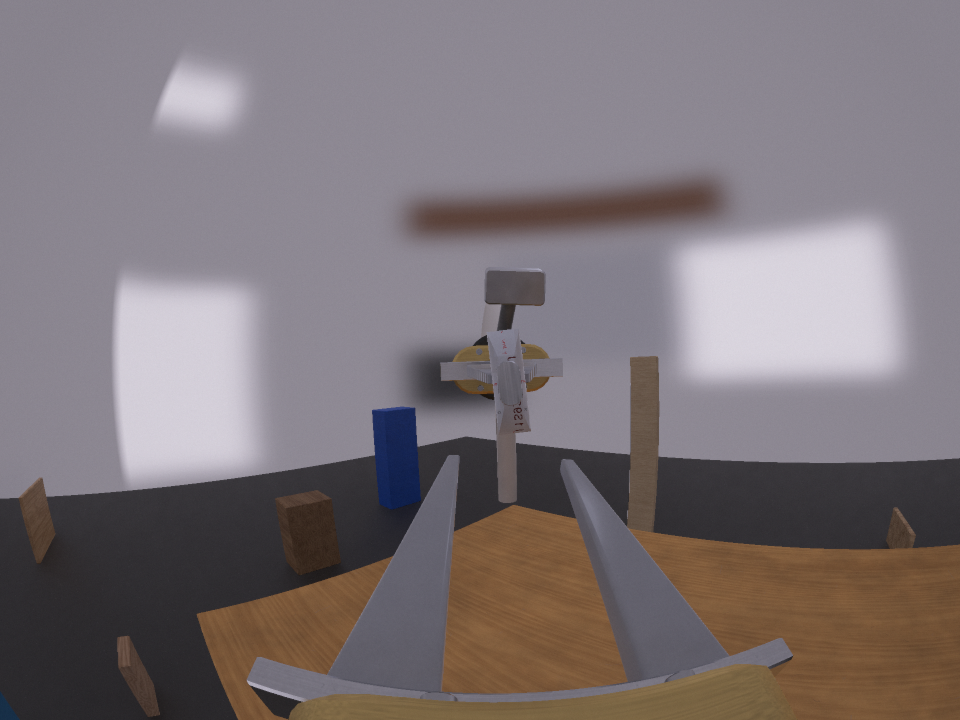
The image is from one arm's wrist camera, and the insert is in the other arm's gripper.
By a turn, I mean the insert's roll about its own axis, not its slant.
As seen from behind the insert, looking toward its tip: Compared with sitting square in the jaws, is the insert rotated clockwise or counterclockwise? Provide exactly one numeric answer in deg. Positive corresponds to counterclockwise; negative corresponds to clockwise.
-5
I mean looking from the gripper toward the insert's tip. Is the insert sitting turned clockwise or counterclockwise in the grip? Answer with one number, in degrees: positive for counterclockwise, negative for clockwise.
-5
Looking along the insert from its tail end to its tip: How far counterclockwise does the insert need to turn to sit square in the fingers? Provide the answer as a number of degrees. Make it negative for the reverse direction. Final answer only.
5
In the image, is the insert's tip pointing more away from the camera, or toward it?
Toward
